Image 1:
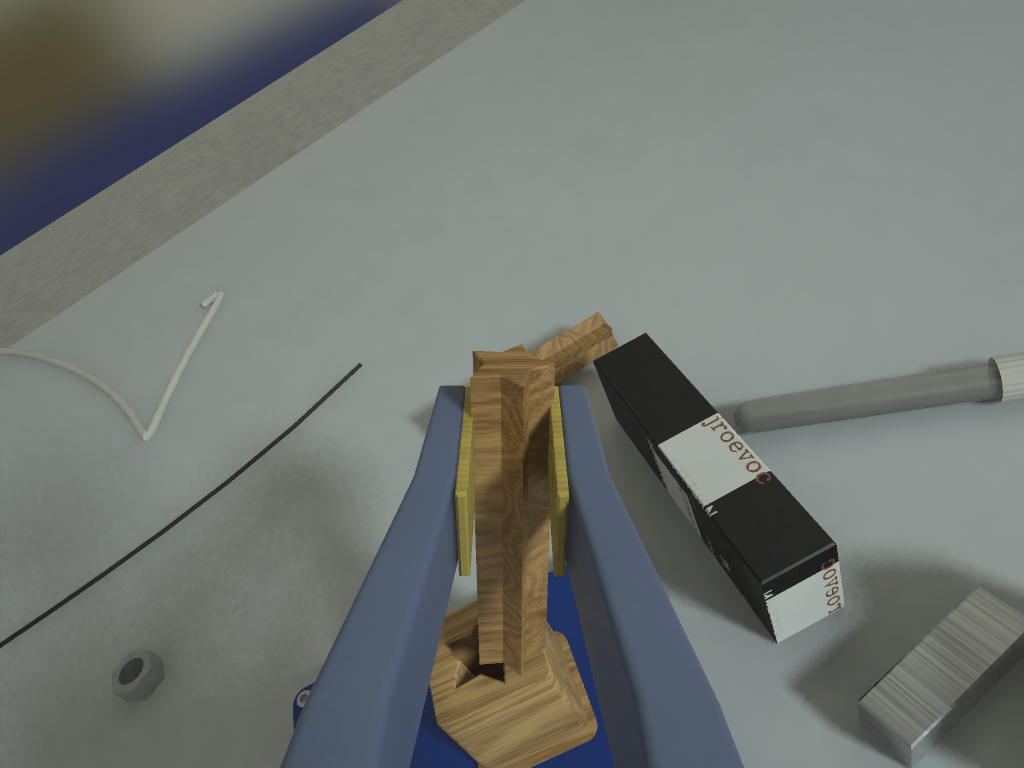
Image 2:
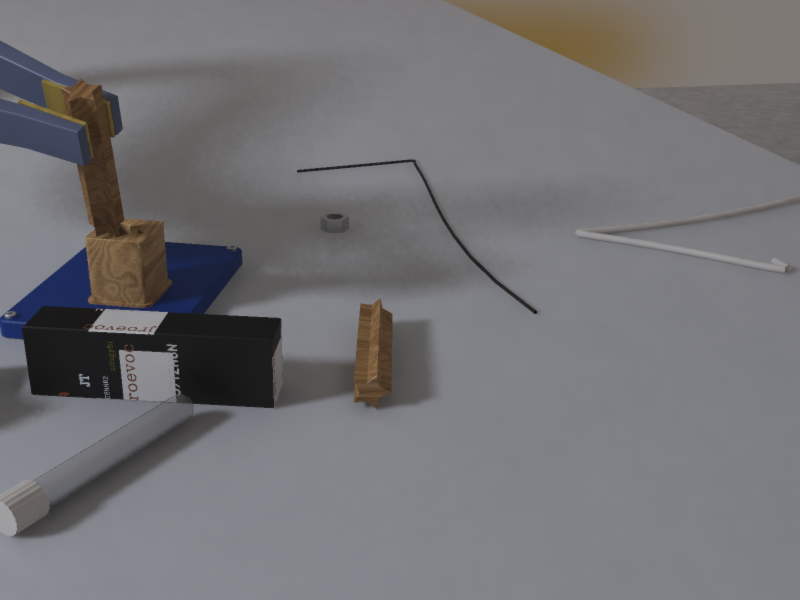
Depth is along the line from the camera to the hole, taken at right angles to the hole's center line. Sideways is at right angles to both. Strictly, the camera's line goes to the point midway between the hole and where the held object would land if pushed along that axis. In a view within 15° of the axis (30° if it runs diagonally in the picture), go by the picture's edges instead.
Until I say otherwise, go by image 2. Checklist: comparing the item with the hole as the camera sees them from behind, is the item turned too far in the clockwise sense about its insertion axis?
Yes

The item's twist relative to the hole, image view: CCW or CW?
CW

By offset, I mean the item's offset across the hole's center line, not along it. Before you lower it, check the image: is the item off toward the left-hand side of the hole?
Yes

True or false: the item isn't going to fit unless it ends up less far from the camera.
False

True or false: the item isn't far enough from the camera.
True

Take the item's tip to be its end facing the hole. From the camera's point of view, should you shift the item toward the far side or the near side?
The far side

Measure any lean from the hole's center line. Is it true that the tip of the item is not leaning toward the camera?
Yes

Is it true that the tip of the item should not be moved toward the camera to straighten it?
No

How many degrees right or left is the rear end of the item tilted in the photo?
3.3° left.
